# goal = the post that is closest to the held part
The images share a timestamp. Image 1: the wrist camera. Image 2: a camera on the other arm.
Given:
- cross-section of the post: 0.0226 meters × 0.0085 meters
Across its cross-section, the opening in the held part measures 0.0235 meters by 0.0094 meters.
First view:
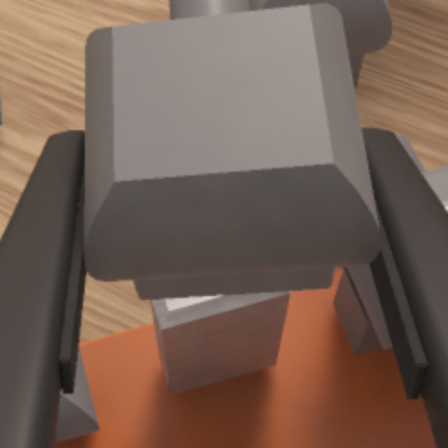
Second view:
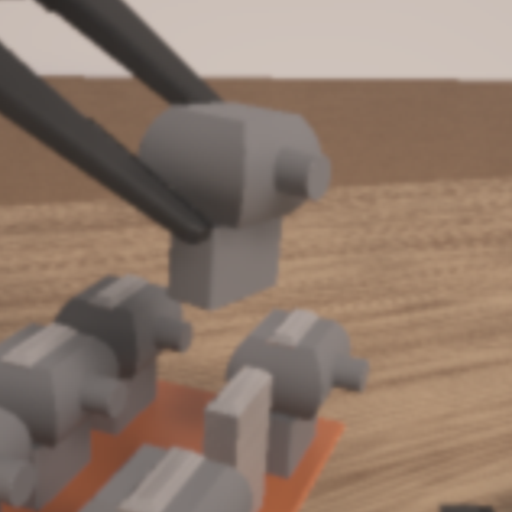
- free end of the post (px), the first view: (218, 283)
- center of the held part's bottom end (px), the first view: (230, 253)
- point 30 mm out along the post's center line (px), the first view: (219, 199)
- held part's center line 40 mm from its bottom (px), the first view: (215, 96)
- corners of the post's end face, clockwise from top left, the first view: (161, 286), (266, 257), (276, 280), (168, 311)
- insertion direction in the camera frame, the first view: [0.11, 0.50, 0.86]
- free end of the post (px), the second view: (240, 384)
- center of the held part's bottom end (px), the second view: (224, 291)
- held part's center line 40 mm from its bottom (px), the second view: (235, 116)
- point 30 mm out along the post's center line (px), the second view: (246, 267)
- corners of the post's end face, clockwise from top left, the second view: (245, 366), (262, 370), (234, 403), (216, 399)
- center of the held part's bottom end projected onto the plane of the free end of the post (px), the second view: (220, 379)
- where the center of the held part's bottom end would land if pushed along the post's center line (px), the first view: (228, 312)

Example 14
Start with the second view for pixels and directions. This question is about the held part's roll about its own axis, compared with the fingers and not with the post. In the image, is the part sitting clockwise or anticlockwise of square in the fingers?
anticlockwise

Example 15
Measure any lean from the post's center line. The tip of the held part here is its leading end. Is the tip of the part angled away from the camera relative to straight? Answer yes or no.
no

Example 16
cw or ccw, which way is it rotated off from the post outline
cw
